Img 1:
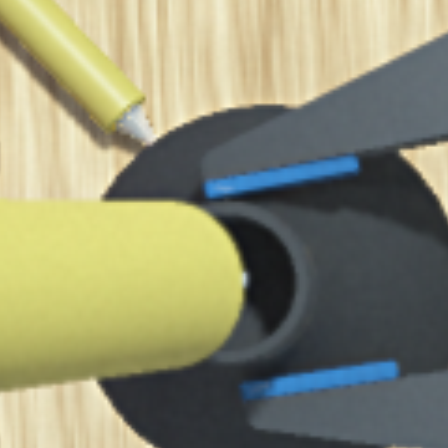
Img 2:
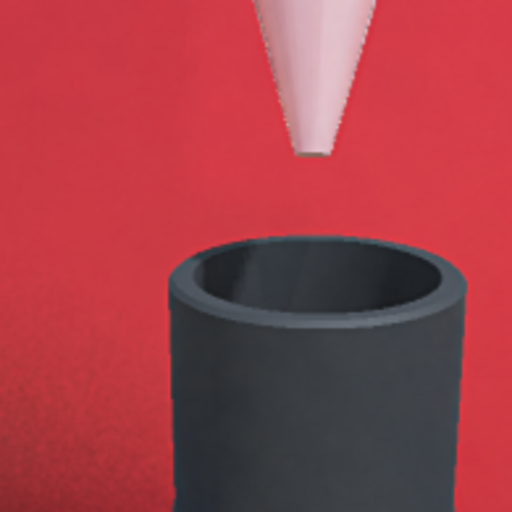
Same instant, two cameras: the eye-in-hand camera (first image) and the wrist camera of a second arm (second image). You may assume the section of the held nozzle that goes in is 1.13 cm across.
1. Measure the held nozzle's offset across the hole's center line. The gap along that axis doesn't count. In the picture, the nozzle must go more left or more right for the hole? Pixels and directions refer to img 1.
More left
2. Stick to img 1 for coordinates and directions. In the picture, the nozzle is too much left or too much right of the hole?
Too much right
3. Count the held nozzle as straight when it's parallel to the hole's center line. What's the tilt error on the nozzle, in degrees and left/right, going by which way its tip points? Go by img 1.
21.1° right
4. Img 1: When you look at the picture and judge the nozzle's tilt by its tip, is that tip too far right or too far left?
The tip is too far right.
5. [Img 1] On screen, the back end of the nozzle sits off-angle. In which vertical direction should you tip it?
Up
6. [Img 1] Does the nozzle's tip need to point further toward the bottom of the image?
Yes
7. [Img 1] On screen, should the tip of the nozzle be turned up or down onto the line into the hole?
down
